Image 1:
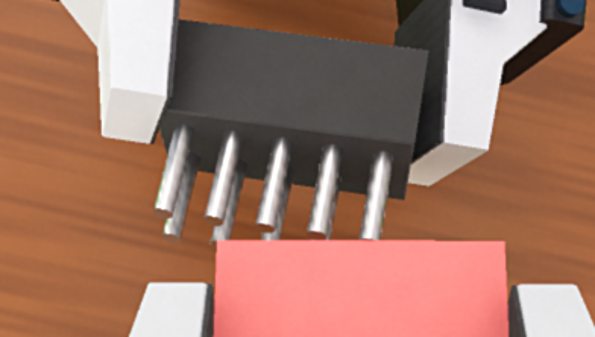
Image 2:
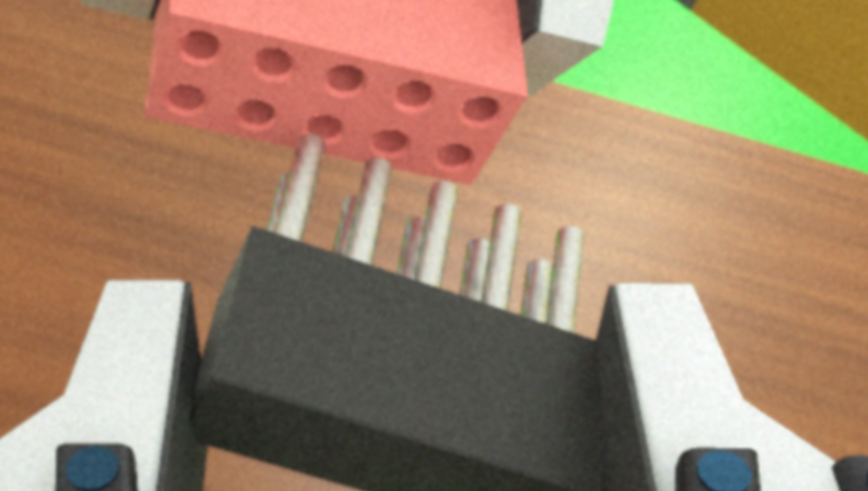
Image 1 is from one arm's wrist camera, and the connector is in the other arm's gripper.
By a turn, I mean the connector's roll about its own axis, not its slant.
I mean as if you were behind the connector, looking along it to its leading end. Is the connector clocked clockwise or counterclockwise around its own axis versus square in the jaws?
Clockwise
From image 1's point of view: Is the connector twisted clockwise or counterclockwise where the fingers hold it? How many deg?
Counterclockwise, 17.8 degrees
